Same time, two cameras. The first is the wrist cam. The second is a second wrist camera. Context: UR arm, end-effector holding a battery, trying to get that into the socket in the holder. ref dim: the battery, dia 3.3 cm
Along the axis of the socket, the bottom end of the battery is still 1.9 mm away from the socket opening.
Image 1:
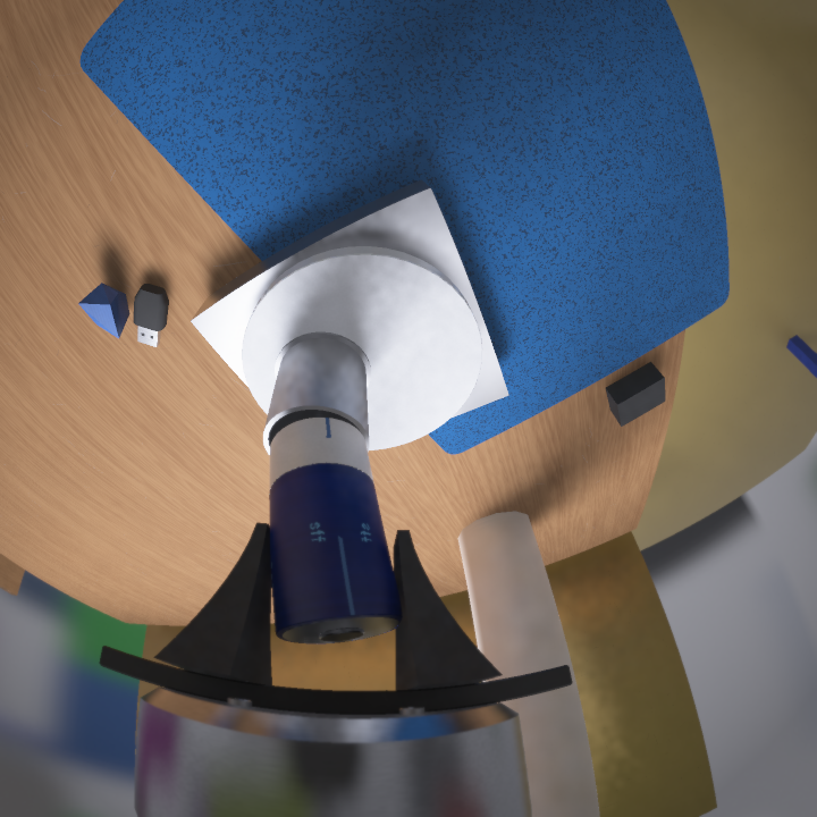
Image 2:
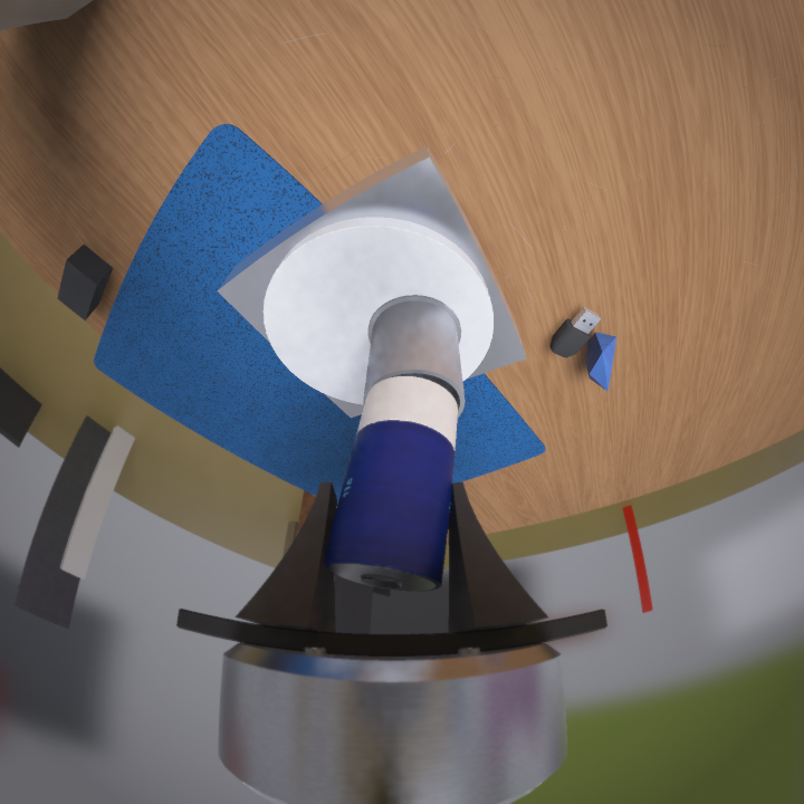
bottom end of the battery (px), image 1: (318, 450)
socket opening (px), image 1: (315, 445)
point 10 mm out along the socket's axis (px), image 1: (314, 468)
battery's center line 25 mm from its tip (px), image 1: (324, 514)
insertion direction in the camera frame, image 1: [-0.11, -0.67, 0.74]
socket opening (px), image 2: (414, 404)
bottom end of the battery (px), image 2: (411, 407)
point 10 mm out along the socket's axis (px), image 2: (413, 427)
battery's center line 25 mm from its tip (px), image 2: (401, 468)
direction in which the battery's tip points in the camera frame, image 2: [0.15, -0.75, 0.65]
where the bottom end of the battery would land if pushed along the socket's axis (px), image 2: (411, 403)
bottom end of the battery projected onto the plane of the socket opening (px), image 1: (318, 446)

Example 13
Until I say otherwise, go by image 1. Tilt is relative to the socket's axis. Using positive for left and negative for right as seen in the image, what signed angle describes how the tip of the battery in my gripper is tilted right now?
7°

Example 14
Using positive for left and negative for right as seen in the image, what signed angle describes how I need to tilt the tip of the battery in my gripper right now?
-7°

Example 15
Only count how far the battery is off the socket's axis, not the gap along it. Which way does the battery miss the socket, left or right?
right

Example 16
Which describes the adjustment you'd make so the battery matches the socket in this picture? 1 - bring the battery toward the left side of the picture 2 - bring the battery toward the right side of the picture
1

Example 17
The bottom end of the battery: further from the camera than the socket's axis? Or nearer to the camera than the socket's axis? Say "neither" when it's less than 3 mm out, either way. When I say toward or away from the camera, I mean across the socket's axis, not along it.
neither
